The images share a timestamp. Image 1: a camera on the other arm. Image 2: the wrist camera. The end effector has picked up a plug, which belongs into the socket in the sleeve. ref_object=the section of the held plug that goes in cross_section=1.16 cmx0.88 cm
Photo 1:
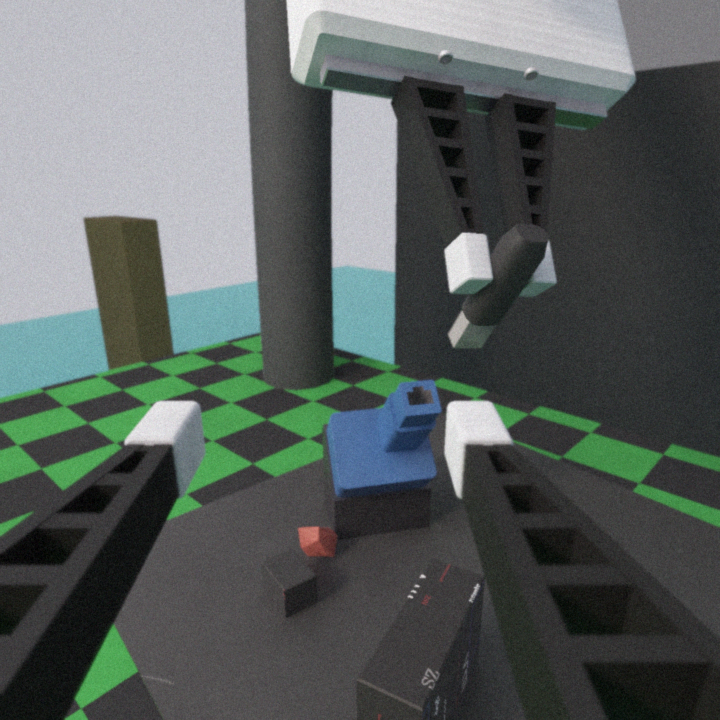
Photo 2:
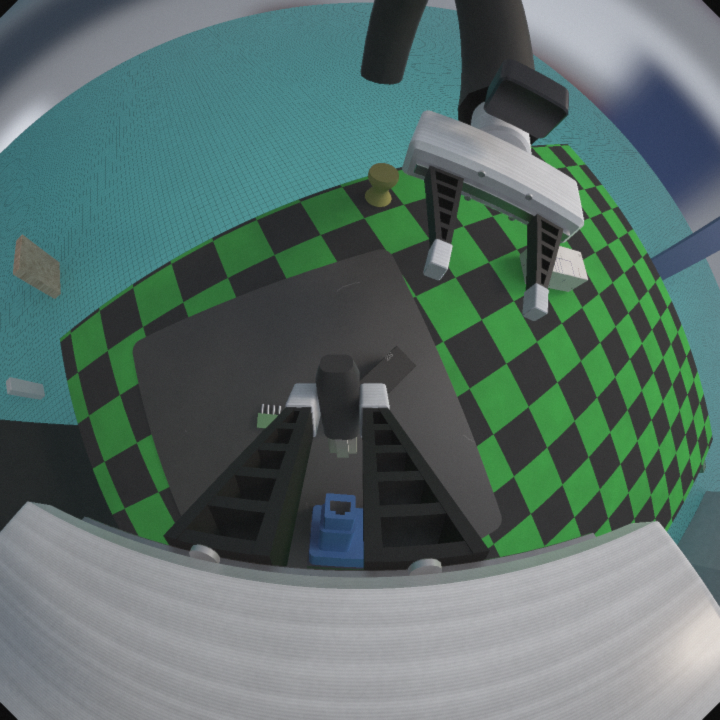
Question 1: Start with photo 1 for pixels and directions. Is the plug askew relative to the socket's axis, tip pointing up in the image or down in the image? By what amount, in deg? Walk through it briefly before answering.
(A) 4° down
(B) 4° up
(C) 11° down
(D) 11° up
Tip at [464, 341]
50 mm back along its center line: [528, 238]
If it were straight, that would be at [517, 260]
The difference has a component of 26.0 px up in the image
At about 2.66 px/mm, that's 26.0 / 2.66 = 9.8 mm
Its tail end leans asin(9.8 / 50) = 11° that way, so its tip points down in the image
=> C
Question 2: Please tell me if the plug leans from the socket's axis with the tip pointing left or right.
Left
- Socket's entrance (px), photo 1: [420, 397]
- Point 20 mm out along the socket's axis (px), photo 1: [431, 379]
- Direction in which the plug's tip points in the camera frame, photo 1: [-0.25, 0.61, 0.75]
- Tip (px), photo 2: [343, 447]
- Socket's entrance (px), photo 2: [340, 506]
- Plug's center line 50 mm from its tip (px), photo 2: [336, 368]
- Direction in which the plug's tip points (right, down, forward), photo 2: [0.00, 0.72, 0.69]
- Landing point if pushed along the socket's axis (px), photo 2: [334, 505]
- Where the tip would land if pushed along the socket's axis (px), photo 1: [427, 397]
